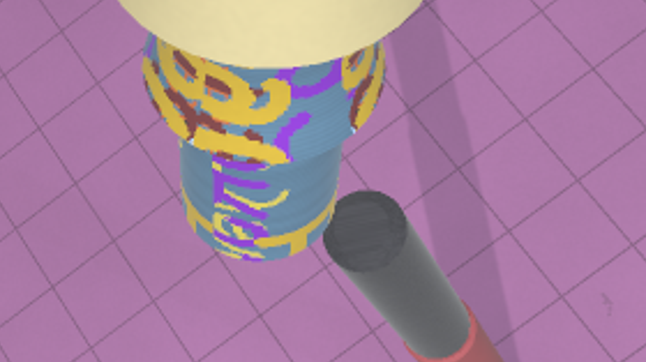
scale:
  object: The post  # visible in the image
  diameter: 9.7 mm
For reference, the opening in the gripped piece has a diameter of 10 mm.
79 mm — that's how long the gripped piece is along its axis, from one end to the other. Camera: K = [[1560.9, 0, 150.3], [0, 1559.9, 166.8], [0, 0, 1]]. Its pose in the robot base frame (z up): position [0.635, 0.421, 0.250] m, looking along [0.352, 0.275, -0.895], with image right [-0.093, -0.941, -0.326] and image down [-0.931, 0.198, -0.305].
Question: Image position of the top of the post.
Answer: (361, 226)
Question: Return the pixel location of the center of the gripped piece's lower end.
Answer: (258, 195)
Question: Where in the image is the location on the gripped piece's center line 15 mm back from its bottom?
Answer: (261, 108)
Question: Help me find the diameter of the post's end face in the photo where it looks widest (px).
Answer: 56
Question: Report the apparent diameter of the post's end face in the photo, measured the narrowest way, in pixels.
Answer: 53
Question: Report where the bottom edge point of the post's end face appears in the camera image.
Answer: (362, 253)
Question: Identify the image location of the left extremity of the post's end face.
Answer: (333, 229)
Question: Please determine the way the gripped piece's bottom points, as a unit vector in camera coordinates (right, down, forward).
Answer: [0.04, 0.53, 0.85]
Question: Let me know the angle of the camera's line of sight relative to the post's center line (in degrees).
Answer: 20
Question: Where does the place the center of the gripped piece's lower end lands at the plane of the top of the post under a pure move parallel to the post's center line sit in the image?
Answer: (321, 264)
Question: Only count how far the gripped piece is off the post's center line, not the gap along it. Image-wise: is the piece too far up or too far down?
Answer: Too far down
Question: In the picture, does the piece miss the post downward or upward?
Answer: It misses downward in the picture.
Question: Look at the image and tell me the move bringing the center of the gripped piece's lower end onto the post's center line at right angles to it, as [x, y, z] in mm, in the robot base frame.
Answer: [3.5, -5.0, 0.0]
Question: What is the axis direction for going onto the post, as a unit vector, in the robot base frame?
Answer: [0.00, 0.00, -1.00]
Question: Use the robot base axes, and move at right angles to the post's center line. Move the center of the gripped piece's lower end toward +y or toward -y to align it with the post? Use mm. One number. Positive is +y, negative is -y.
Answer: -5.0
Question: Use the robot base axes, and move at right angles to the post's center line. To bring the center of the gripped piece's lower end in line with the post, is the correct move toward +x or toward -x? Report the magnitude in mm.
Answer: 3.5 mm +x
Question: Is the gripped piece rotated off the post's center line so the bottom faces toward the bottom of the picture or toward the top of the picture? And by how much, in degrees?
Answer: 13° down
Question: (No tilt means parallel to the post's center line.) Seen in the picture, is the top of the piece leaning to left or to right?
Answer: right
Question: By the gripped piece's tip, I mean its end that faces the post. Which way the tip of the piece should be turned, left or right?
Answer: It should be turned to the right.
